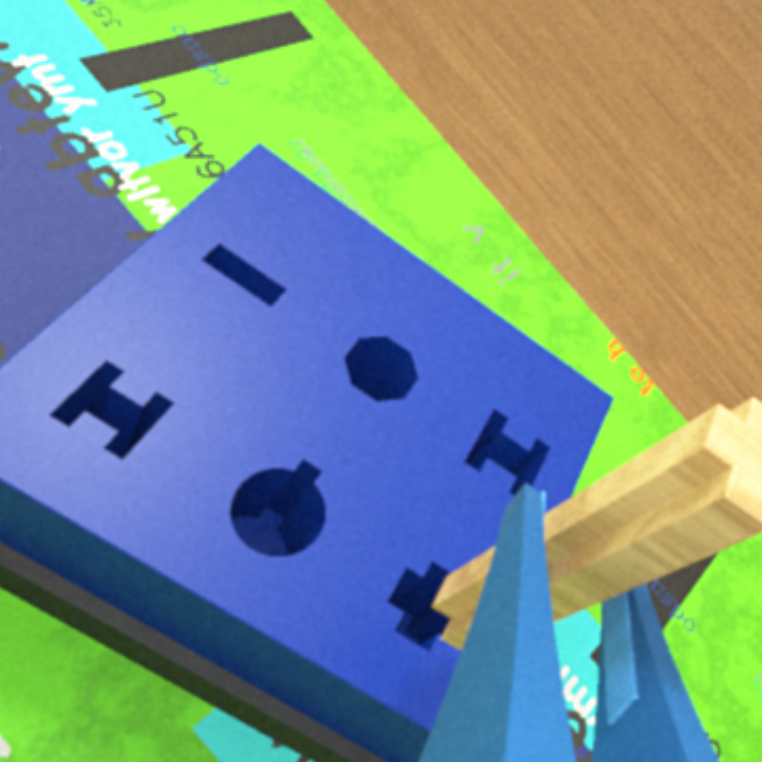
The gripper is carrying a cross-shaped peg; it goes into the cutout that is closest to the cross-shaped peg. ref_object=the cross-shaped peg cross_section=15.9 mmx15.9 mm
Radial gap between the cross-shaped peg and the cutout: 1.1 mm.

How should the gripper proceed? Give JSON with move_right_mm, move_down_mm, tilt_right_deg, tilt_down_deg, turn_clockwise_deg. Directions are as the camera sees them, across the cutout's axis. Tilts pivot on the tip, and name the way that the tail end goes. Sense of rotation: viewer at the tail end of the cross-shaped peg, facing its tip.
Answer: {"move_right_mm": -0.1, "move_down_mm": -7.3, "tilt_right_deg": 1, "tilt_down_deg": -2, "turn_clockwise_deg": 1}
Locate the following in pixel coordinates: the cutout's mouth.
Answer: (430, 605)
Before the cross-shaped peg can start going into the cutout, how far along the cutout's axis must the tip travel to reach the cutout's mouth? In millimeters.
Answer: 23.4 mm
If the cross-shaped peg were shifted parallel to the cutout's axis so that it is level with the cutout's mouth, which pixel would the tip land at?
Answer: (427, 638)
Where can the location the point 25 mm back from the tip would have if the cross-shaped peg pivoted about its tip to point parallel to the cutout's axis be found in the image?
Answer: (530, 576)
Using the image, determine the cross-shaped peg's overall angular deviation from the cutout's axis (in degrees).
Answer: 2.4
